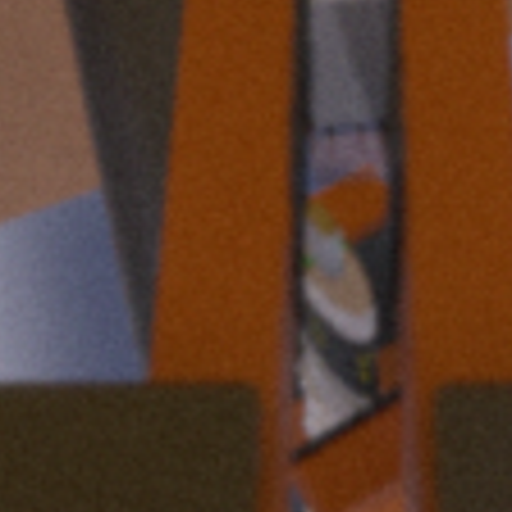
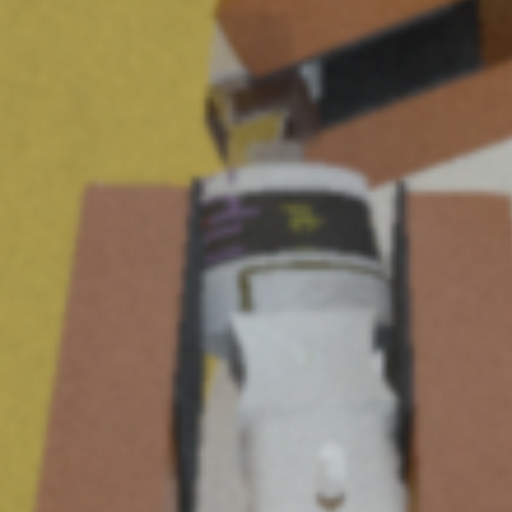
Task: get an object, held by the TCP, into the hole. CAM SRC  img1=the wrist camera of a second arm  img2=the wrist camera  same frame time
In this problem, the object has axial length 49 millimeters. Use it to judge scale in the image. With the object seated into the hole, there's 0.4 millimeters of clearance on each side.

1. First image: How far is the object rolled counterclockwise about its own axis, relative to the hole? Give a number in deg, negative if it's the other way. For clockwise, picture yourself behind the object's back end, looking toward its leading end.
-20.2
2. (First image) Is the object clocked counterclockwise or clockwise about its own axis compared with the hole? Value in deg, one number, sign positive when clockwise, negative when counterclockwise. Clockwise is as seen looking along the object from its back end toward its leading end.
20.2
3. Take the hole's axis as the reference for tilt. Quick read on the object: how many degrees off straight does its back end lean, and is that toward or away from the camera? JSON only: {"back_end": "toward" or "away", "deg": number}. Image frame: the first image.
{"back_end": "toward", "deg": 5.2}
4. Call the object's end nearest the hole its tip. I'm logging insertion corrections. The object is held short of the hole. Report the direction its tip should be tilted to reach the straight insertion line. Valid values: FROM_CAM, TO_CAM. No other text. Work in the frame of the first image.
TO_CAM
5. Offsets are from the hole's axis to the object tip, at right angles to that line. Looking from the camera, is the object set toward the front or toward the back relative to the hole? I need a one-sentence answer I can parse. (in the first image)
It is set toward the front.
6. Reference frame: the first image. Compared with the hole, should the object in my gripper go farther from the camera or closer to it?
It should go farther from the camera.
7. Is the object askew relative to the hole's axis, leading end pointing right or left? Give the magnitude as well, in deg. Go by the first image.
left, 4.1 degrees
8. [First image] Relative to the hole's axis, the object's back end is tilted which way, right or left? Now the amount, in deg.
right, 4.1 degrees
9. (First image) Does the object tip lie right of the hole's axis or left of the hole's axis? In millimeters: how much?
left, 2.2 mm
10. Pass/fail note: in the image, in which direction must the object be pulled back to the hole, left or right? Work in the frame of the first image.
Right
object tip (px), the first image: [321, 219]
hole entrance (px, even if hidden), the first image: [344, 141]
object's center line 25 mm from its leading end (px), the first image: [344, 392]
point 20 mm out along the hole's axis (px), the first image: [346, 276]
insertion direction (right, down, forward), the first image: [-0.01, -0.76, -0.65]
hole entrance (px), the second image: [261, 133]
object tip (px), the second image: [273, 150]
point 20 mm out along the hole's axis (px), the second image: [253, 265]
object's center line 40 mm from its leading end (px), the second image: [325, 491]
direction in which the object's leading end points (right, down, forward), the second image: [-0.10, -0.52, 0.85]
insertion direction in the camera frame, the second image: [0.01, -0.50, 0.87]
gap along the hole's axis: 7.7 mm
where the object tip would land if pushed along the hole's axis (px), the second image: [275, 104]
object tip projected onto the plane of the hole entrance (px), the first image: [319, 164]
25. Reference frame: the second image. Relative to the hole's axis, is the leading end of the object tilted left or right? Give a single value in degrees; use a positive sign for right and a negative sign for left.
-6.6
